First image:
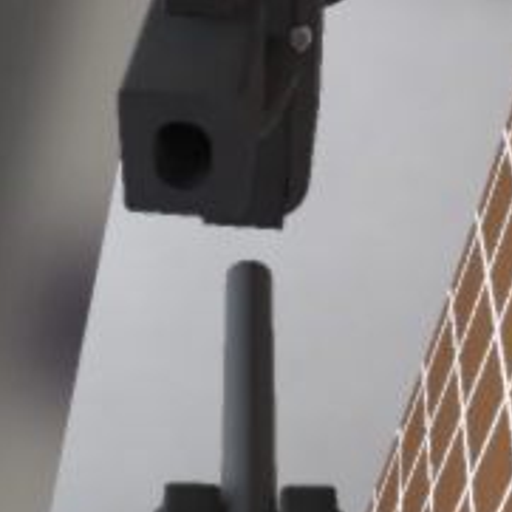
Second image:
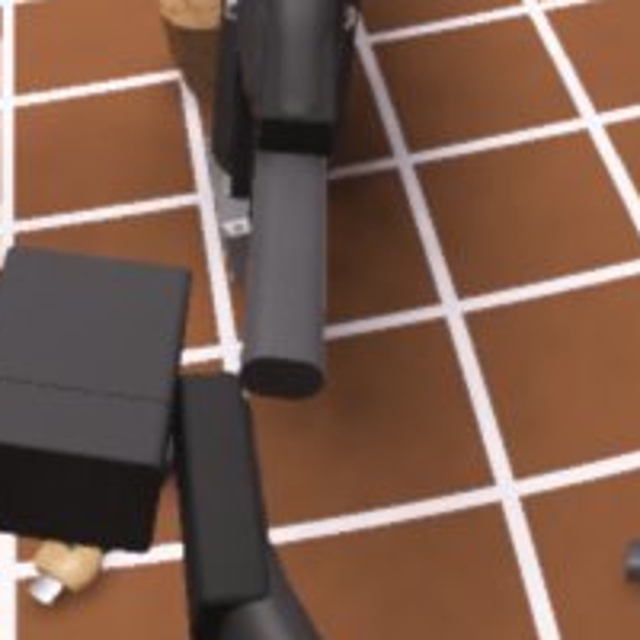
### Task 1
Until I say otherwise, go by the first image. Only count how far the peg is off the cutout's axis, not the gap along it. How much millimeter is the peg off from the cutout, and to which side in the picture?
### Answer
12 mm to the right
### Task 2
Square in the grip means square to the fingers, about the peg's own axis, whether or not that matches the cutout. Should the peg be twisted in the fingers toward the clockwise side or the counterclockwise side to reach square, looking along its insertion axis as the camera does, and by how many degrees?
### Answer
the clockwise side, 3.3 degrees
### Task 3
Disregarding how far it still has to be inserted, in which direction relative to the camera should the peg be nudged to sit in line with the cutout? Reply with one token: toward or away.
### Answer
toward
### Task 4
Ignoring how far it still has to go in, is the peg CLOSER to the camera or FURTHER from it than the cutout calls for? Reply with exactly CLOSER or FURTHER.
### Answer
FURTHER
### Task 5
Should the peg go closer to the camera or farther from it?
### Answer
Closer
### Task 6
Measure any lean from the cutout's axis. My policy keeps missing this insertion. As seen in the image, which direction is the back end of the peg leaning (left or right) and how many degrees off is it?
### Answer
Right, 5.9 degrees
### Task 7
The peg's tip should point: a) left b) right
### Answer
b
